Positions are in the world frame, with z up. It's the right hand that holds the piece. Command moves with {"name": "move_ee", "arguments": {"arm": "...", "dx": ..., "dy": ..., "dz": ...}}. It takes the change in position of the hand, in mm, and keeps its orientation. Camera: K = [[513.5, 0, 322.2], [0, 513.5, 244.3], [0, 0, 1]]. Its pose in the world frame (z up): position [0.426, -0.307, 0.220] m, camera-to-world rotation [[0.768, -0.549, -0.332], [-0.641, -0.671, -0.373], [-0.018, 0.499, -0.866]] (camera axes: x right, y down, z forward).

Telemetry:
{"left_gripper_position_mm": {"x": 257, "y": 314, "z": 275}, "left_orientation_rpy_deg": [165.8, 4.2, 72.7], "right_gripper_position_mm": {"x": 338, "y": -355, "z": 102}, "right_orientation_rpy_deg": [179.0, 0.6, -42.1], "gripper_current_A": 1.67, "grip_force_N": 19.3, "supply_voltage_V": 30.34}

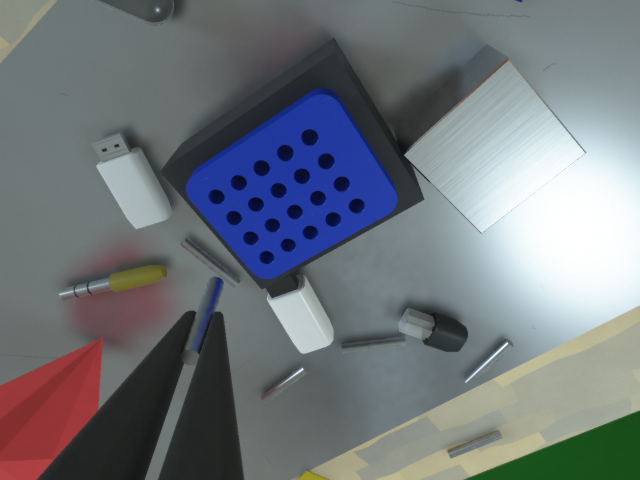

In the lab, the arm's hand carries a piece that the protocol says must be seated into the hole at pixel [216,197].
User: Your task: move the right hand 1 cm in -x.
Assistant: {"name": "move_ee", "arguments": {"arm": "right", "dx": -10, "dy": 0, "dz": 0}}
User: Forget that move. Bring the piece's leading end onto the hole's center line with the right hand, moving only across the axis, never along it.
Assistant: {"name": "move_ee", "arguments": {"arm": "right", "dx": 1, "dy": 13, "dz": 0}}
